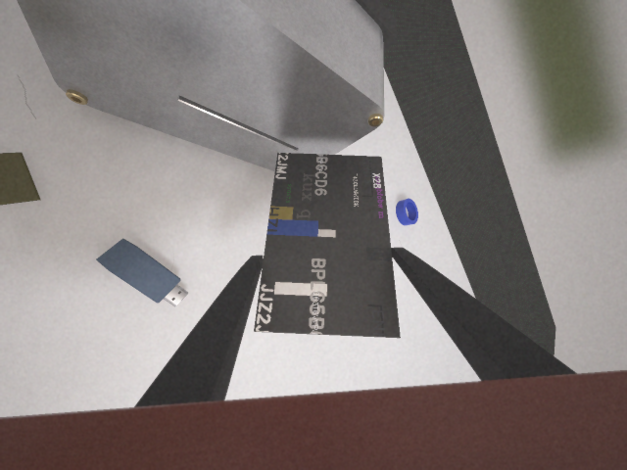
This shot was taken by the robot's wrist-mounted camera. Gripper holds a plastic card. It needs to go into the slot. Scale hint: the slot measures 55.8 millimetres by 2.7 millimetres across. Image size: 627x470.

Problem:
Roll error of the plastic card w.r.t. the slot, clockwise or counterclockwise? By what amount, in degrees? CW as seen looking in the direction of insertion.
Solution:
counterclockwise, 36.3 degrees

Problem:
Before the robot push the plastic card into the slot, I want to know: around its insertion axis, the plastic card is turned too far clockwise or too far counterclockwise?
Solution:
Too far counterclockwise

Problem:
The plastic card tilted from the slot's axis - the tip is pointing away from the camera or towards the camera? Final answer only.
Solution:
away

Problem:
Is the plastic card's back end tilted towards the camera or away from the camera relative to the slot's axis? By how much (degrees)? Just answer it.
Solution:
towards, 12.1 degrees

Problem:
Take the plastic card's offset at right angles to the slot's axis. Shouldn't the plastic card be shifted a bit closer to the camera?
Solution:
Yes

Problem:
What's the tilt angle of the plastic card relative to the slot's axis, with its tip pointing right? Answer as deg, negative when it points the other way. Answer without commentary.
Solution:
1.4
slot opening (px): (247, 127)
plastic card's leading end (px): (329, 154)
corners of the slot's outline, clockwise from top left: (179, 96), (298, 148), (296, 150), (178, 100)
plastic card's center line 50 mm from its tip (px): (328, 244)
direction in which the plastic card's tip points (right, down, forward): [0.04, -0.91, 0.40]
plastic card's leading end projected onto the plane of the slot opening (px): (329, 147)
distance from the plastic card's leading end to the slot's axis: 41.8 mm
